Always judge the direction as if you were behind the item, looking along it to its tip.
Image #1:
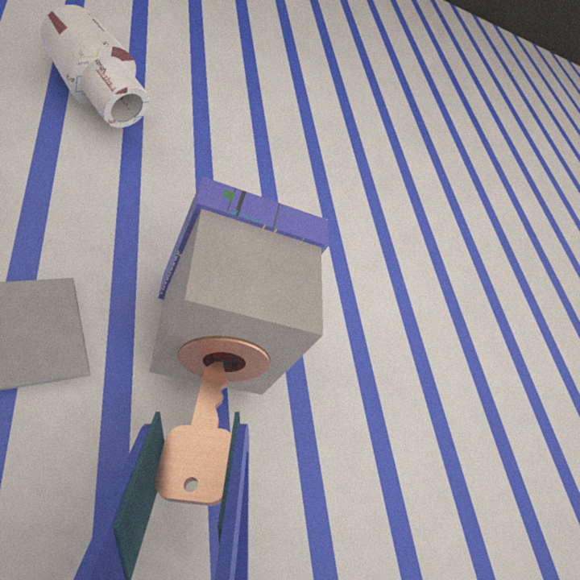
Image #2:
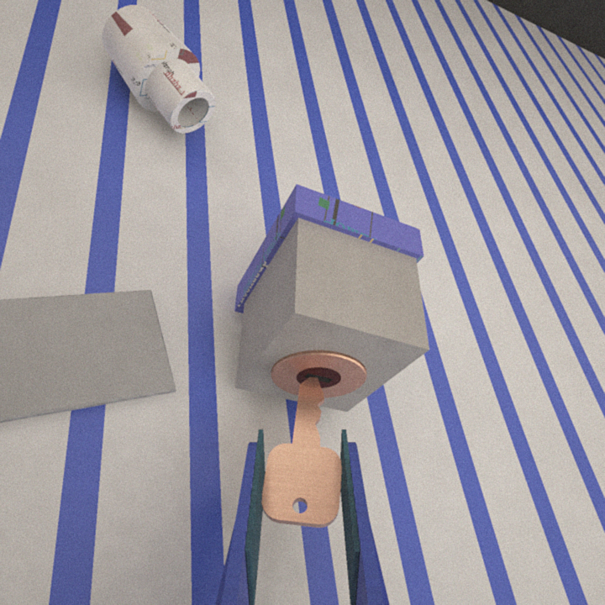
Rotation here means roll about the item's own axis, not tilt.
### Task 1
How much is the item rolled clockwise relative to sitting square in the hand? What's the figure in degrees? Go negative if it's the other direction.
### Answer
0
